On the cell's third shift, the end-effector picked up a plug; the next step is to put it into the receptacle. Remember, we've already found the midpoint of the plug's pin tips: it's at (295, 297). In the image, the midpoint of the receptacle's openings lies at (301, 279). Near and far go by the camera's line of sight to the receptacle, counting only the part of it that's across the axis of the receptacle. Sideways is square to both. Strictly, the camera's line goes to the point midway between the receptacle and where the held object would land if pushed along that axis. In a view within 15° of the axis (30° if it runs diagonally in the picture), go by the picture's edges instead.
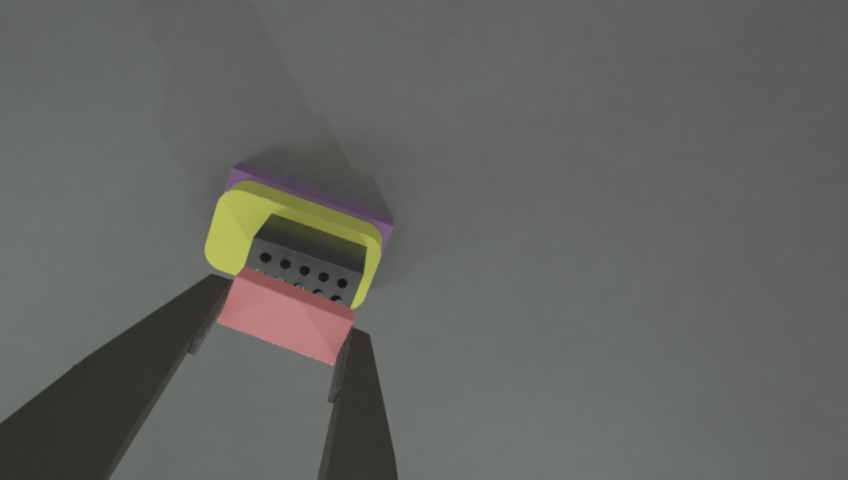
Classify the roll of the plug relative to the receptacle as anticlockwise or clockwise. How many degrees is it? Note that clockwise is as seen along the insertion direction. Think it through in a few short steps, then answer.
Across its leading end, its midline runs from (251, 280) to (338, 314)
Matched to the receptacle, that would run from (250, 282) to (339, 311)
So it's rolled about 4° clockwise
=> Clockwise, 4°

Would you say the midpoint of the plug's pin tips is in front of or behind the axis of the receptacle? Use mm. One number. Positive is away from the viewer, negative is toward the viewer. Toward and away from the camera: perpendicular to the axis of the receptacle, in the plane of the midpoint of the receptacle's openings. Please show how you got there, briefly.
Leading end at (295, 297), receptacle at (301, 279)
Gap along the axis ≈ 12.4 mm
Pushed straight in, it lands at (301, 284)
Its miss has a component of 4.1 px away from the viewer
Scale that way ≈ 2.25 px/mm
Offset = 4.1 / 2.25 = 1.8 mm
=> 1.8

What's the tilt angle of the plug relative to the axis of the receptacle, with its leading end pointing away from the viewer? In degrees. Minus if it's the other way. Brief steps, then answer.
Leading end at (295, 297)
20 mm back along its center line: (288, 314)
If it were straight, that would be at (285, 322)
The difference has a component of 8.1 px toward the viewer
At about 2.57 px/mm, that's 8.1 / 2.57 = 3.2 mm
Its back end leans asin(3.2 / 20) = 9° that way, so its leading end points away from the viewer
=> 9
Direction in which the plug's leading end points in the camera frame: [-0.13, -0.19, 0.97]
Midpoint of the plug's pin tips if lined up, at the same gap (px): (295, 292)
